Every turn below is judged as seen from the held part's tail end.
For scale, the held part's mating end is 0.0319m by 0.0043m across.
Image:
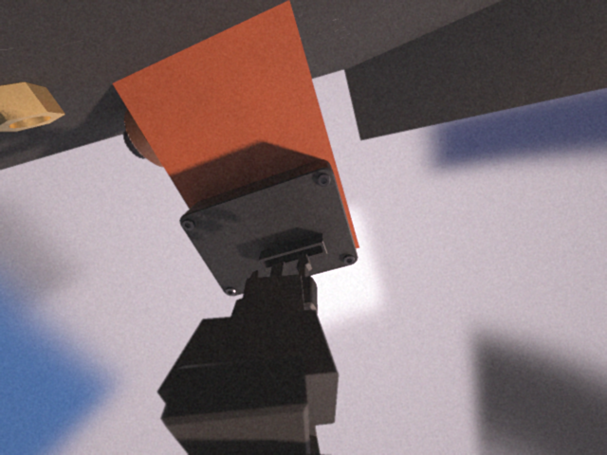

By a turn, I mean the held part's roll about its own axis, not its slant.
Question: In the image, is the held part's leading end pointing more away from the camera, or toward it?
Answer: away
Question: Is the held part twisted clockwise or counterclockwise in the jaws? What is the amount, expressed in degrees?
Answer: 23.2° counterclockwise
